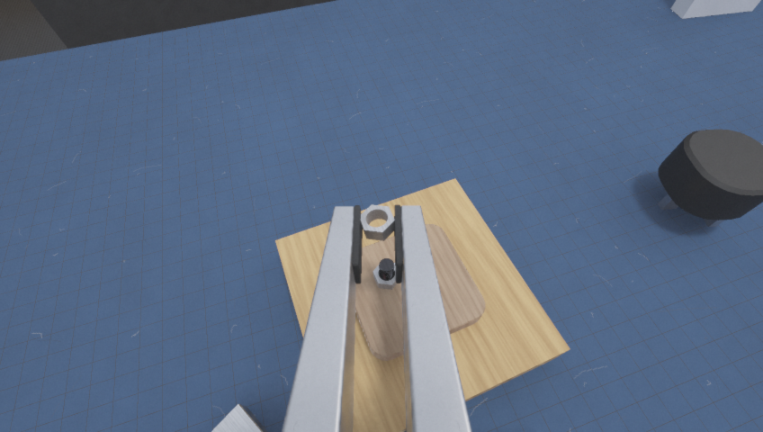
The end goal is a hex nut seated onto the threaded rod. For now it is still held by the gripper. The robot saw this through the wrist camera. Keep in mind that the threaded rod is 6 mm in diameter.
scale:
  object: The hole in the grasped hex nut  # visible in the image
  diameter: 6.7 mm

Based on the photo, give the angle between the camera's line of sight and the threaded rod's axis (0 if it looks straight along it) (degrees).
25.8
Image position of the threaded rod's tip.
(386, 264)
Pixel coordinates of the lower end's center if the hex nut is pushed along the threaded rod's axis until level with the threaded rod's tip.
(380, 268)
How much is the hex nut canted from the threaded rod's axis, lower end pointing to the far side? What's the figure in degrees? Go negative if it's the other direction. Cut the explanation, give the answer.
-3.6
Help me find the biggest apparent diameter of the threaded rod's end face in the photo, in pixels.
15
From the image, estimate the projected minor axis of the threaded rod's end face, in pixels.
14
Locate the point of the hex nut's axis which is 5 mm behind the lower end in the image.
(376, 218)
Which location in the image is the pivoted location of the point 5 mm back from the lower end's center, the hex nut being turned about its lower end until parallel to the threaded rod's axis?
(378, 219)
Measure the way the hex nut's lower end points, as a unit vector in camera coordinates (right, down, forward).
[0.11, 0.60, 0.80]
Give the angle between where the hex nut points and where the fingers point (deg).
93.0
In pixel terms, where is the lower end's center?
(378, 227)
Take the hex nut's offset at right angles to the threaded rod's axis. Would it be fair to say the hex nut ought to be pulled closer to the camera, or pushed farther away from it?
pushed
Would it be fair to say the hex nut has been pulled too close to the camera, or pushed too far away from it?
pulled
